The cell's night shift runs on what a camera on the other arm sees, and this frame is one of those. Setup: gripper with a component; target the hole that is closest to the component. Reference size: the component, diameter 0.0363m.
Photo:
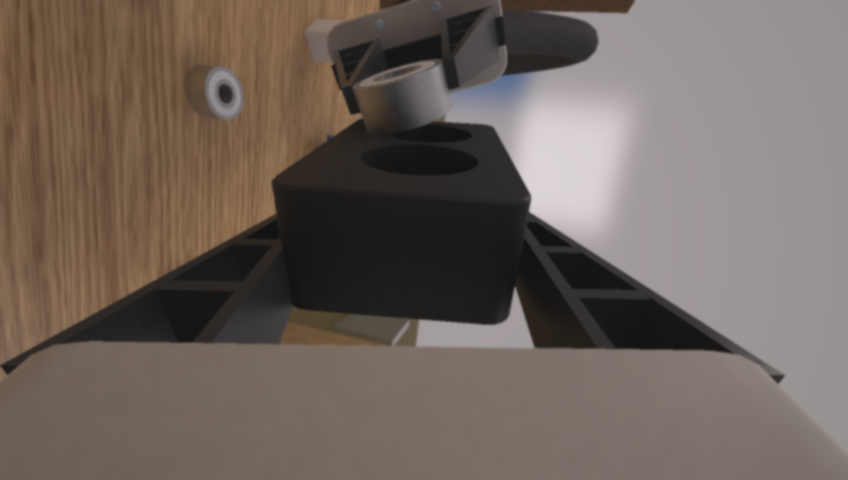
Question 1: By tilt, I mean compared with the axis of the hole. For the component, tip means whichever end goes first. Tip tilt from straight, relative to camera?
6° away from the camera.
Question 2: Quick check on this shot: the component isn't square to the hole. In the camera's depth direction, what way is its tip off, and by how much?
Away from the camera, 6°
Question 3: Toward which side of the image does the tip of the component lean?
Right
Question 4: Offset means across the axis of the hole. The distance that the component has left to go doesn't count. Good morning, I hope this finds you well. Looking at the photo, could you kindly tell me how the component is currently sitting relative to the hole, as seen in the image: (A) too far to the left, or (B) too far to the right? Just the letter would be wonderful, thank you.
A
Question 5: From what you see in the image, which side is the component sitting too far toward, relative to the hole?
The left
